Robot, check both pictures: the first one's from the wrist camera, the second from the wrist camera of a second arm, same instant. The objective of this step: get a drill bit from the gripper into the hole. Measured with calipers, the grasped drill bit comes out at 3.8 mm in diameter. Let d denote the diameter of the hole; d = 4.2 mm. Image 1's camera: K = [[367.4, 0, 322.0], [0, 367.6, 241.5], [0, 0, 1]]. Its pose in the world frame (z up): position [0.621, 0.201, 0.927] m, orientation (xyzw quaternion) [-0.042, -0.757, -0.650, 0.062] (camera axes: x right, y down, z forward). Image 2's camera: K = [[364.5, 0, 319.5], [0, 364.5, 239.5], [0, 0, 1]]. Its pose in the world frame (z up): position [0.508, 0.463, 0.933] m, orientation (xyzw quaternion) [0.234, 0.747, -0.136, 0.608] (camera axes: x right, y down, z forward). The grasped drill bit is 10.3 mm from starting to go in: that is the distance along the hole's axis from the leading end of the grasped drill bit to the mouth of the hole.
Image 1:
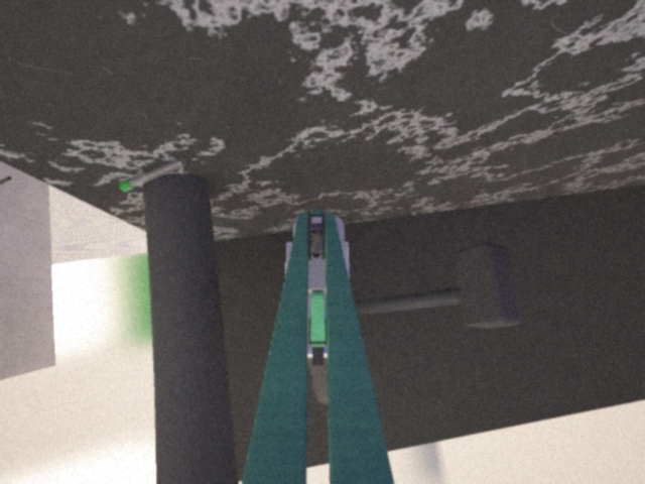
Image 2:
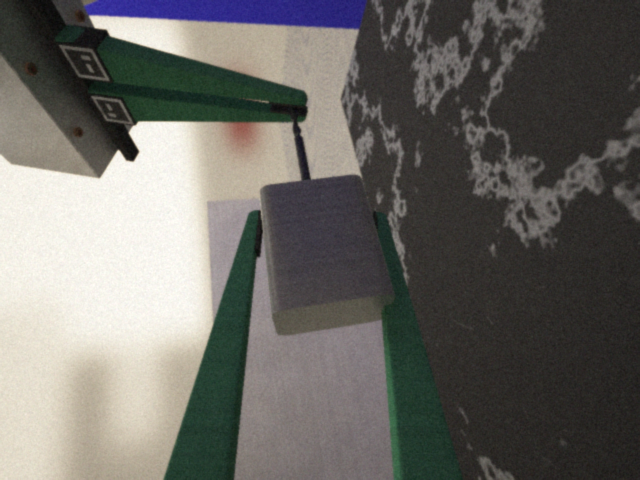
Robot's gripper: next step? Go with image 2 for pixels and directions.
It's lined up and straight, so push it straight in.
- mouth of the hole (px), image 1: (316,253)
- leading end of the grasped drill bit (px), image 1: (316,250)
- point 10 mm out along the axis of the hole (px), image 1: (316,250)
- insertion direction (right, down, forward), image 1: [-0.01, 0.17, 0.98]
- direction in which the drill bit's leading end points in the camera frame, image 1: [-0.02, 0.18, 0.98]
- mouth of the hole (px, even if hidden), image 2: (310,203)
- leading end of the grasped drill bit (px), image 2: (306,182)
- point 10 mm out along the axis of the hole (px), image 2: (306,182)
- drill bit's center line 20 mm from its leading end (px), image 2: (299,144)
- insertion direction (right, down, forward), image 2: [0.16, 0.85, -0.49]
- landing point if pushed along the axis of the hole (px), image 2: (310,203)
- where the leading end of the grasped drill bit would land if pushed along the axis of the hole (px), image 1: (316,253)
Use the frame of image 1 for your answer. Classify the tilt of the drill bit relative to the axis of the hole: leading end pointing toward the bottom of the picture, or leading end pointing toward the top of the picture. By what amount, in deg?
0 degrees
